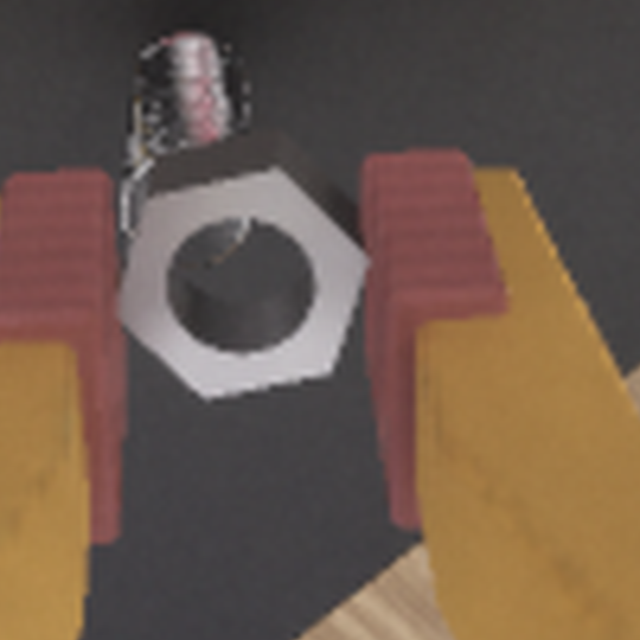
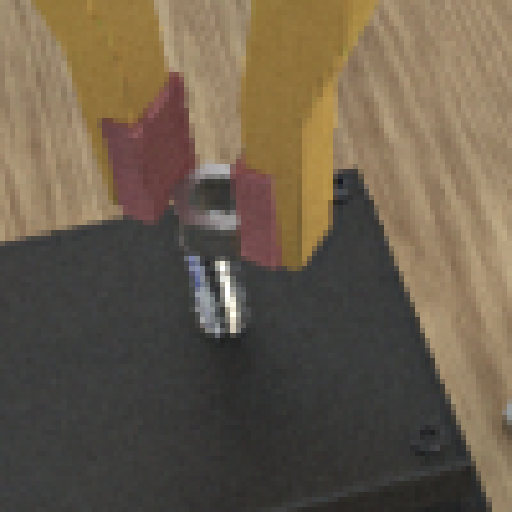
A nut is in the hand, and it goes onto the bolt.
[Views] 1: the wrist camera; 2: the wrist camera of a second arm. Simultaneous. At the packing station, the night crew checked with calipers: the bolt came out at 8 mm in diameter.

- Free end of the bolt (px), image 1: [186, 211]
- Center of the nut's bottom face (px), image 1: [243, 237]
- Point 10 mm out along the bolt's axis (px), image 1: [183, 284]
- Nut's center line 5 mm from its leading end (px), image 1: [241, 273]
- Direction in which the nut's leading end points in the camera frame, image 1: [0.04, -0.38, 0.92]
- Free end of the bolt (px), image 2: [208, 228]
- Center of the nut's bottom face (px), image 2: [223, 229]
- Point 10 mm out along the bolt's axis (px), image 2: [200, 180]
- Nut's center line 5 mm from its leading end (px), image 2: [219, 204]
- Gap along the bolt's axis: 2.2 mm
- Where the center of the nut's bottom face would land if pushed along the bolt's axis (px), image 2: [225, 239]
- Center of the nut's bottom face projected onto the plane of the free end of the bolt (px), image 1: [242, 222]

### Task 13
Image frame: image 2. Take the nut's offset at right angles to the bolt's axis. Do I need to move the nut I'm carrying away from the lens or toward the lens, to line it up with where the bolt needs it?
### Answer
I need to move it away from the lens.
